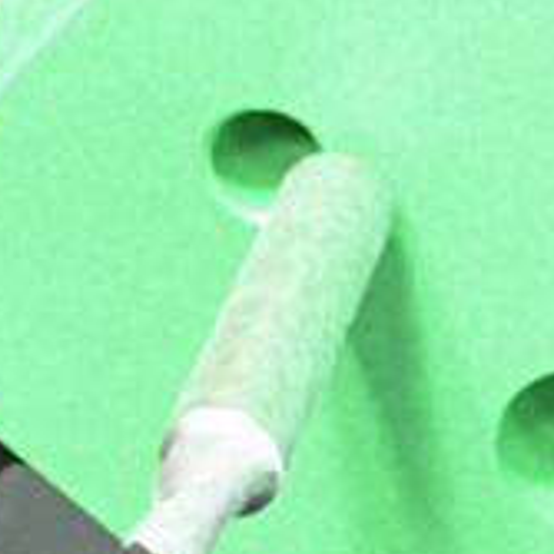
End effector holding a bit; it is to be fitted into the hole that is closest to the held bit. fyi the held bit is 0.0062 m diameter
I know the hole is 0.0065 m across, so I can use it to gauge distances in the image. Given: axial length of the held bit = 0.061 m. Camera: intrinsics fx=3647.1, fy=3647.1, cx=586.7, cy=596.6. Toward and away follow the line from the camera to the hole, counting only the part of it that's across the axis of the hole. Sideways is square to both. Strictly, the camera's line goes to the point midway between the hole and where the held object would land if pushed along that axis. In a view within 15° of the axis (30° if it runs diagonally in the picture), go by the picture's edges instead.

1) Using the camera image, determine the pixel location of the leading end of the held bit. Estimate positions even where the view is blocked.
(339, 198)
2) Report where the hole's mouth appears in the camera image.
(266, 166)
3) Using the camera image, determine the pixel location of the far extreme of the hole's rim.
(245, 212)
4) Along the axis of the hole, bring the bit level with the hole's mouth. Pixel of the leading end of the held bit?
(344, 187)
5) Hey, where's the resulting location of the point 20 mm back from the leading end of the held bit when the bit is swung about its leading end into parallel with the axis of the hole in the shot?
(254, 390)
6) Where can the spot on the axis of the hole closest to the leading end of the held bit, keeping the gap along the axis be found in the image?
(260, 177)
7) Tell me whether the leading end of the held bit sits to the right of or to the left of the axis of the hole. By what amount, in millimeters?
right, 4.3 mm
